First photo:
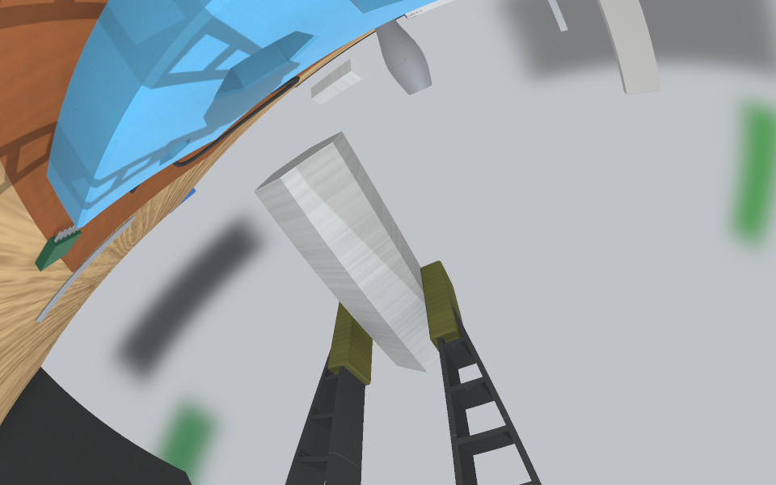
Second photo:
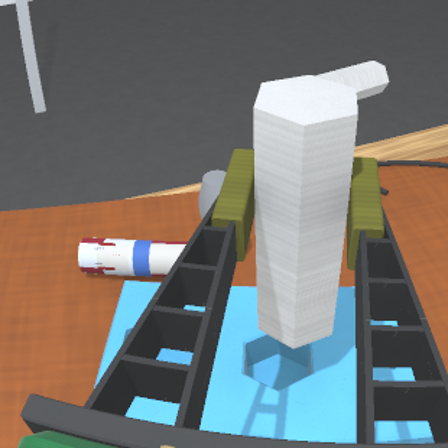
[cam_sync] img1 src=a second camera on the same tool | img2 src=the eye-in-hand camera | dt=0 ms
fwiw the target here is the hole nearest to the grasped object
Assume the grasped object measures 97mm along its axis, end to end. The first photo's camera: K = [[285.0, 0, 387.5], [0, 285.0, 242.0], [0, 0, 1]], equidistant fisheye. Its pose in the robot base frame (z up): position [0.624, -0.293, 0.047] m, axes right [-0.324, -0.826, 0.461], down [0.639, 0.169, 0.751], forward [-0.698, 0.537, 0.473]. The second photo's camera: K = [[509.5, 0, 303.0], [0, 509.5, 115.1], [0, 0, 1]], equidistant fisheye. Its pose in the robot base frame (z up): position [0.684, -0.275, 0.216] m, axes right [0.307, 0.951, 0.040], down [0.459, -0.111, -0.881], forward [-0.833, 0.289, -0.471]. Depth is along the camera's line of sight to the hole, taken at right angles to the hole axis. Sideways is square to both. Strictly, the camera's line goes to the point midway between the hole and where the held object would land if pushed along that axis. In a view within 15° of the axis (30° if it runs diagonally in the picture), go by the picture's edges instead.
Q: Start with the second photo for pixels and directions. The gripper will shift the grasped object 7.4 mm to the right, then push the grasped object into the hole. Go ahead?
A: Not yet. That move goes the wrong way. Turn the grasped object 6° anticlockwise, as seen from its back end. Shift the grasped object 7.4 mm to the left. Then guide it straight in.
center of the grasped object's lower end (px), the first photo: [298, 159]
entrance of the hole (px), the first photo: [265, 64]
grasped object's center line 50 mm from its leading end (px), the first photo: [376, 275]
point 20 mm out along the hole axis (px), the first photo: [299, 119]
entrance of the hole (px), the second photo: [277, 357]
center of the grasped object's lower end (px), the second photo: [296, 316]
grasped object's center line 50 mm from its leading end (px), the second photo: [301, 222]
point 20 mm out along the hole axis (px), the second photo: [277, 331]
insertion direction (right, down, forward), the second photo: [-0.04, 0.88, 0.47]
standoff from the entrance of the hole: 30.3 mm
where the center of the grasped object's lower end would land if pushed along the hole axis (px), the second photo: [294, 357]
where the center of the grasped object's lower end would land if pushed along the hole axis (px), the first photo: [247, 79]
